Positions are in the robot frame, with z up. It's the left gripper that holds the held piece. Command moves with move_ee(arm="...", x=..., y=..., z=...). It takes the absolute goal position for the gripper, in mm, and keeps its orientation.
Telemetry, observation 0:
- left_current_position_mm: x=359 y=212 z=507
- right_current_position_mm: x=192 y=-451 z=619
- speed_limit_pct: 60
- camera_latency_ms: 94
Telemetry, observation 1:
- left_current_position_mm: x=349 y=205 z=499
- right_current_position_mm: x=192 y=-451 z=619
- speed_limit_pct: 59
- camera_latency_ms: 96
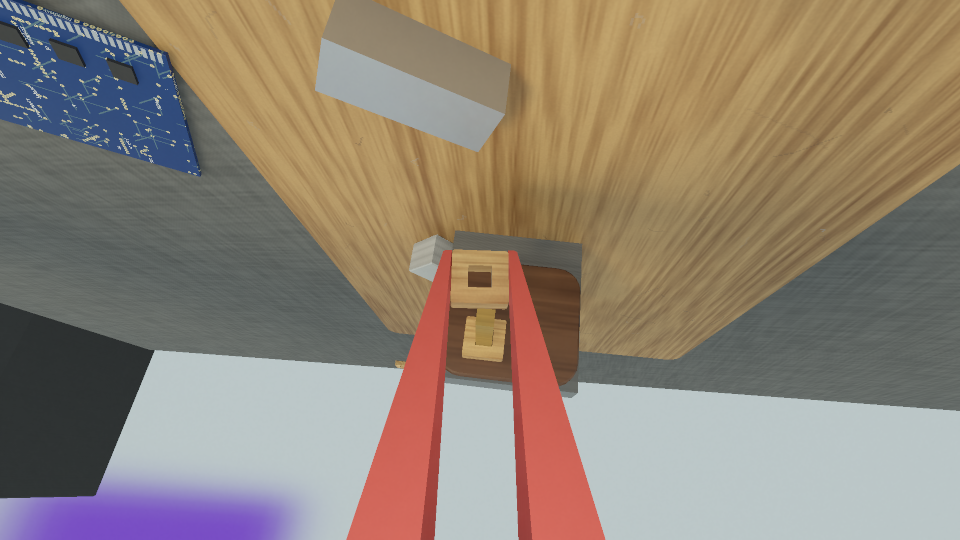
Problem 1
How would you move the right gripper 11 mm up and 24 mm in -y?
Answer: move_ee(arm="right", x=192, y=-475, z=630)
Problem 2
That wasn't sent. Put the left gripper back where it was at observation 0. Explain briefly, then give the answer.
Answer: Now at x=349 y=205 z=499
Move by x=10 y=7 z=8
x: 349 + 10 = 359
y: 205 + 7 = 212
z: 499 + 8 = 507
Answer: move_ee(arm="left", x=359, y=212, z=507)
